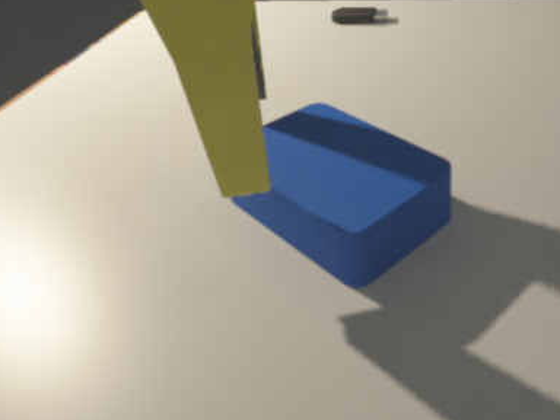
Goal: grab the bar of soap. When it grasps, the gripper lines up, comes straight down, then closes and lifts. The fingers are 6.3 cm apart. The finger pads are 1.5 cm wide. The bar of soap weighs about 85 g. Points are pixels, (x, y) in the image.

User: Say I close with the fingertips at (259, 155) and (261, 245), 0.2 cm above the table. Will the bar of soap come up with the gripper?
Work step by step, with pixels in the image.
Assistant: Way in: clear.
The fingers overlap it by 2.2 cm from their tips.
They meet a corner or a slope.
That's too steep for friction to hold.
Answer: No.
